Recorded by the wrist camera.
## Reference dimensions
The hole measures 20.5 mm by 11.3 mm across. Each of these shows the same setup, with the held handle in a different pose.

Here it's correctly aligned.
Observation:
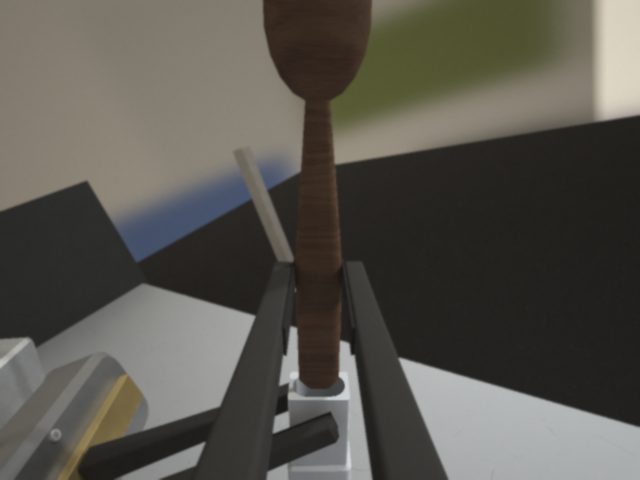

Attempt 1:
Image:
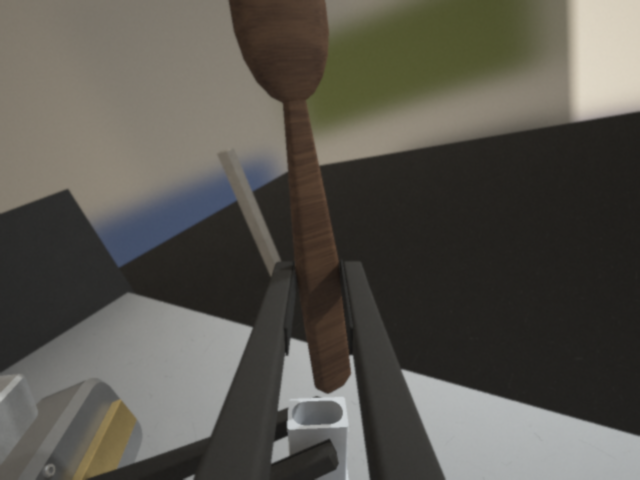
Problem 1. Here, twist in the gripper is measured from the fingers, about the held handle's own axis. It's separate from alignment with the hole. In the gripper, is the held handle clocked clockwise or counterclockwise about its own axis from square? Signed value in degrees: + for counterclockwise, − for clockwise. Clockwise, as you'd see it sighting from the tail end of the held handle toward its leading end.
+30
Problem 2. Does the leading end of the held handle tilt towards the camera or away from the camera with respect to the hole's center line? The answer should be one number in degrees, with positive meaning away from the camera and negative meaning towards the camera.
-1
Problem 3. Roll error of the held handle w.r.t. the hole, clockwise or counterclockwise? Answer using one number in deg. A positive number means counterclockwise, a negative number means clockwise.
+28
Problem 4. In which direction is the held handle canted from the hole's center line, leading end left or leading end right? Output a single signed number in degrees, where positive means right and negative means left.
+7

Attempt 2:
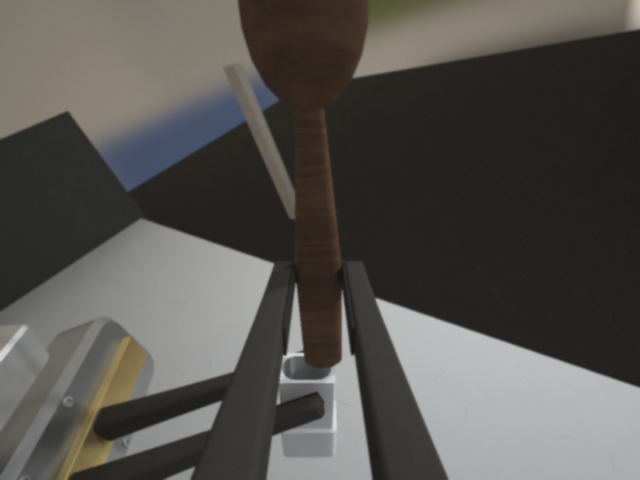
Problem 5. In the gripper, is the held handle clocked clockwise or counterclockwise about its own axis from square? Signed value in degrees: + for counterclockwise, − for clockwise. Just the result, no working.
0
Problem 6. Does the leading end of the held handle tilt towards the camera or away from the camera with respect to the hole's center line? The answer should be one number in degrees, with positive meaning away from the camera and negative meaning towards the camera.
0
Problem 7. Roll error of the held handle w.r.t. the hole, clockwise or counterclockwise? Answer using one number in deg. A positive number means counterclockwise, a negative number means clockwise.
0
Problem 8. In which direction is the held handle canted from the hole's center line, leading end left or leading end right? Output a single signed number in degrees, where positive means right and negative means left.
+2
